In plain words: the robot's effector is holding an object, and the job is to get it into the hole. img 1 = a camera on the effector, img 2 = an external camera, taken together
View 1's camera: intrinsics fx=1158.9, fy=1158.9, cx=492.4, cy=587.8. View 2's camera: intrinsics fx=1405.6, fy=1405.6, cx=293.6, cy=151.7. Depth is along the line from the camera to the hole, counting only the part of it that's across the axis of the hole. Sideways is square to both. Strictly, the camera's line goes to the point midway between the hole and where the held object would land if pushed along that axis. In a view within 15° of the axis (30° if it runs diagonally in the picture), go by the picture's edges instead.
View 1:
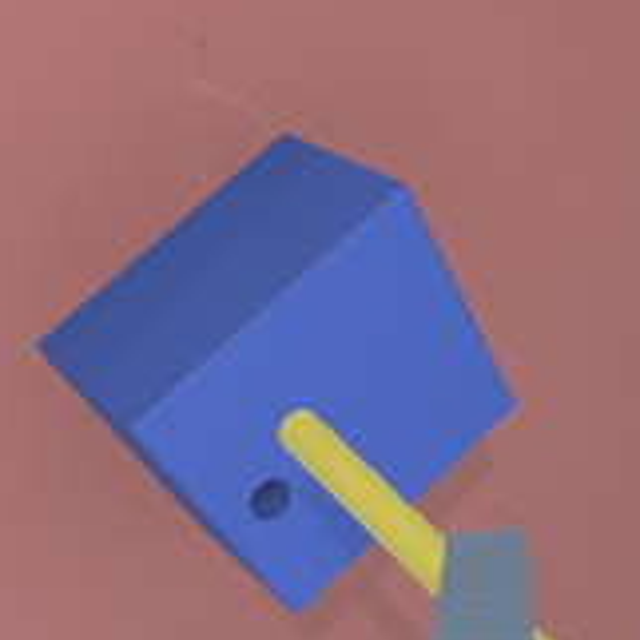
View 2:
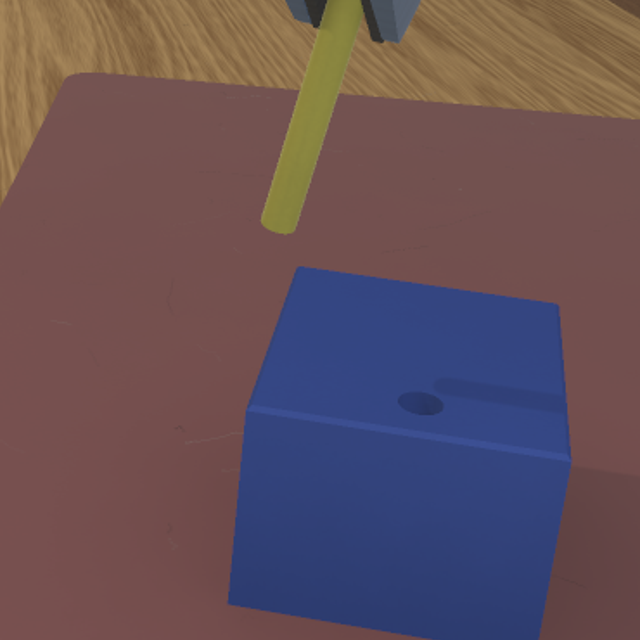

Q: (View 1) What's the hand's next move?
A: Swing the object's back end 6° up in the image and 10° toward the camera, pivoting on its tip. Shift the object 10.6 mm down in the image and 24.5 mm away from the camera. Then slide it straight in.
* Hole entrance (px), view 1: (271, 499)
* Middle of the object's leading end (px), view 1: (297, 427)
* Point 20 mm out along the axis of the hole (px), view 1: (337, 555)
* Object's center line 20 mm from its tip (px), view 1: (386, 514)
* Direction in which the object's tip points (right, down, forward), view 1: [-0.63, -0.60, 0.49]
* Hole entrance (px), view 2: (420, 403)
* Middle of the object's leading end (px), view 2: (278, 224)
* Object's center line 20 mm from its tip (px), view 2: (312, 112)
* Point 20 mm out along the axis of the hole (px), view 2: (437, 289)
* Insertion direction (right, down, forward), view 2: [-0.09, 0.94, 0.33]
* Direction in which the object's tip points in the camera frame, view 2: [-0.27, 0.87, 0.41]
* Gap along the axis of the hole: 24.5 mm
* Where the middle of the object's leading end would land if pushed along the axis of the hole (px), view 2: (264, 362)
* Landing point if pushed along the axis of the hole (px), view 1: (210, 364)
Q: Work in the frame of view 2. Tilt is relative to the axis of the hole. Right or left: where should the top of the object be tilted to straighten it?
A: left
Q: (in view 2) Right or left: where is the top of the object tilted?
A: right
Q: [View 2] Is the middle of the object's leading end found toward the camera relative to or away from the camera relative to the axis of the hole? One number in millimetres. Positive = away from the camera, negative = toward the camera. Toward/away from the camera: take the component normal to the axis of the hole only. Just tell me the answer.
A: 7.0
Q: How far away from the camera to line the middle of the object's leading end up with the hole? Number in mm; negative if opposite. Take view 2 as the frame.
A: -7.0
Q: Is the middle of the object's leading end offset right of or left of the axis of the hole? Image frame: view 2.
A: Left
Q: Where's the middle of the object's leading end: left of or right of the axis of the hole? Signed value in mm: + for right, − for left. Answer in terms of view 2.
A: -25.8
